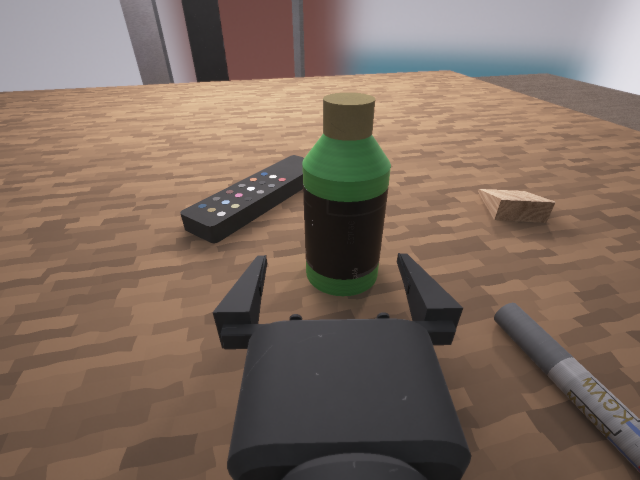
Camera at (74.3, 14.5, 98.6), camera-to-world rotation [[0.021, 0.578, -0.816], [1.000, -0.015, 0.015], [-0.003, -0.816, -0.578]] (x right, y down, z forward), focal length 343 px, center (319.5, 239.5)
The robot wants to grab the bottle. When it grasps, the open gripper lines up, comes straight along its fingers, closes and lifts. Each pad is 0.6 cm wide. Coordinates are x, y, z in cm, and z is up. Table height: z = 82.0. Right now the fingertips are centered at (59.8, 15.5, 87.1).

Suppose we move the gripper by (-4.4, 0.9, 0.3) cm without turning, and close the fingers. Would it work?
Yes
